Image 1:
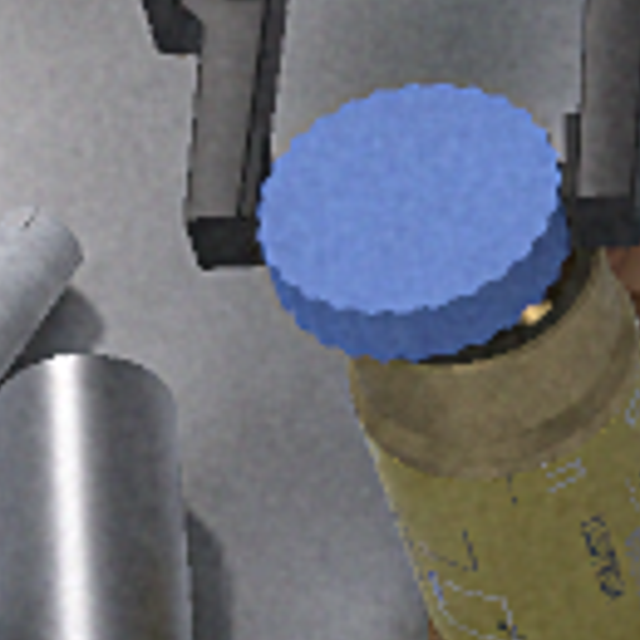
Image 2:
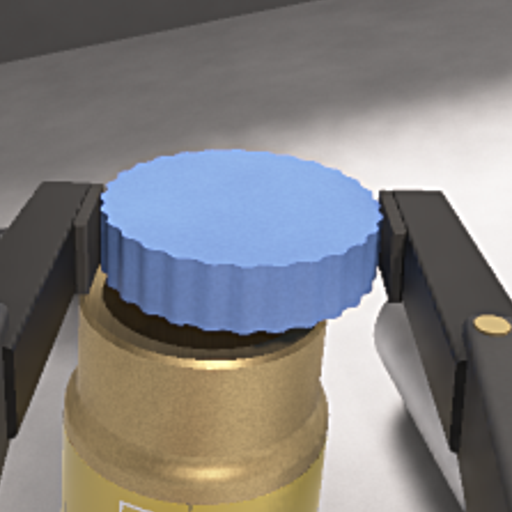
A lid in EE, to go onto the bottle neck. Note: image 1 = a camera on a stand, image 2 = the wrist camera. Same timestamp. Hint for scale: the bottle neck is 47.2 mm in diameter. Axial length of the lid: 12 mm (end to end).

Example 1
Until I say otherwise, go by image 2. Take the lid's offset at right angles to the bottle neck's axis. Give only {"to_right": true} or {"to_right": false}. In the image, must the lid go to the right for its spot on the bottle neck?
{"to_right": false}

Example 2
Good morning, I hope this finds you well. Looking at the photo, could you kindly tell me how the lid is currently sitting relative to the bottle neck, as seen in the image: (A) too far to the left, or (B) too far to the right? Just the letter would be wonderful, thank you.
B

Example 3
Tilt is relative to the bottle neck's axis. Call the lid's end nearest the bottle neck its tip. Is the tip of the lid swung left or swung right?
It's swung right.
